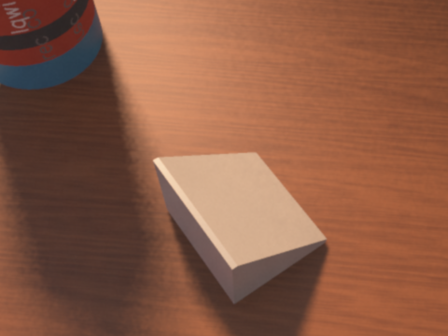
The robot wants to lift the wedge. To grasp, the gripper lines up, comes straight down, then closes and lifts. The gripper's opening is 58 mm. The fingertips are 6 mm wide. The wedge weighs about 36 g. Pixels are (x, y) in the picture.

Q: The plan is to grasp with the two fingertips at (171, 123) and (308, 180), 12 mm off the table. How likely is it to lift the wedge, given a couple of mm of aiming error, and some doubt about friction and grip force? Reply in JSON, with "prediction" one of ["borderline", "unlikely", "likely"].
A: {"prediction": "unlikely"}
